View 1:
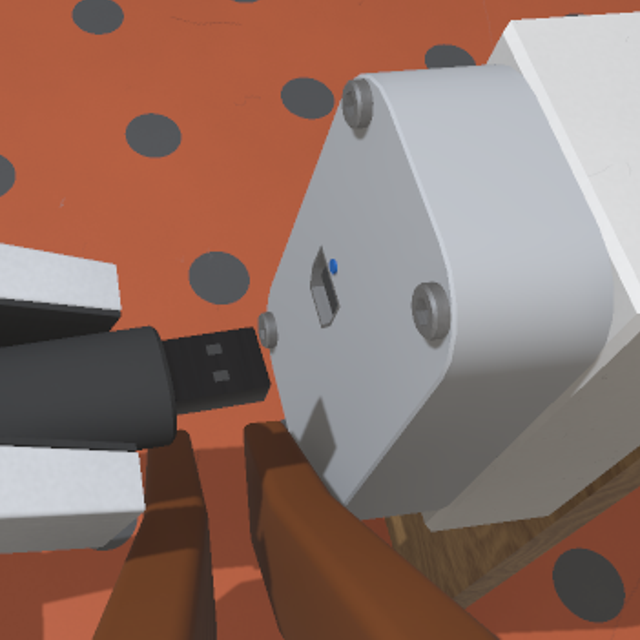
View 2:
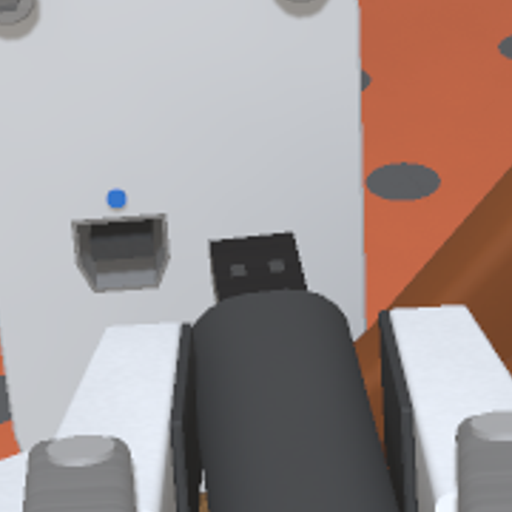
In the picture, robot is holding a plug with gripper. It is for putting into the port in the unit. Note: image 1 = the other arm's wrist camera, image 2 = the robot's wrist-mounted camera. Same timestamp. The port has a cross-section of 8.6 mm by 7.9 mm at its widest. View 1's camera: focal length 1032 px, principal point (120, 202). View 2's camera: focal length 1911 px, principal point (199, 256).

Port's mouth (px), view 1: (323, 291)
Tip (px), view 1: (258, 368)
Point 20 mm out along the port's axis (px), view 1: (179, 306)
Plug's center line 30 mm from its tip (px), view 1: (16, 406)
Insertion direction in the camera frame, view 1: [0.99, -0.08, 0.14]
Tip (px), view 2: (252, 267)
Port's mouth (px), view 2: (122, 254)
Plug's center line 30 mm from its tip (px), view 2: (294, 469)
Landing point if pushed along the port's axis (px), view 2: (244, 195)
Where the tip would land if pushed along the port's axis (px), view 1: (359, 357)
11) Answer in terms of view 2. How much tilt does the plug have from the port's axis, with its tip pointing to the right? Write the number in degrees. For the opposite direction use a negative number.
-3
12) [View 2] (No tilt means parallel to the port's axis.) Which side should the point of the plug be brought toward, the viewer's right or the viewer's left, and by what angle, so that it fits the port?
The viewer's right, 3°
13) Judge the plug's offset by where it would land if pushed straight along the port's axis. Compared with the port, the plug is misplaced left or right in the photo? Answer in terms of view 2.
Right
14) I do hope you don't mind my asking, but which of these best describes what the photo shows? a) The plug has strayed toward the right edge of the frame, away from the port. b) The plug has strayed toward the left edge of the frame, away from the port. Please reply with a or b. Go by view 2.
a
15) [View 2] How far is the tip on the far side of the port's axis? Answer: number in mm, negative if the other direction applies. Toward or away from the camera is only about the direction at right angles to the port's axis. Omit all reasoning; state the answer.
-6.1
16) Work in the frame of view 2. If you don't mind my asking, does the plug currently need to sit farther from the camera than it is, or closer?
farther
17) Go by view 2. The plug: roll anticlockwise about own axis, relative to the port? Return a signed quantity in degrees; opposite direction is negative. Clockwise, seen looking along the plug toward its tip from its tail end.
1
